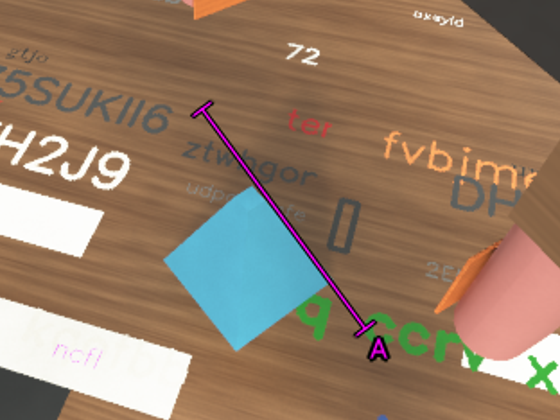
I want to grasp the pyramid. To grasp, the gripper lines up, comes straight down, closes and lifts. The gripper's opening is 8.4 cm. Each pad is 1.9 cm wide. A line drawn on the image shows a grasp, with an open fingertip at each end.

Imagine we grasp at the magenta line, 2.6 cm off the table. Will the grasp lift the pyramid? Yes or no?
Yes
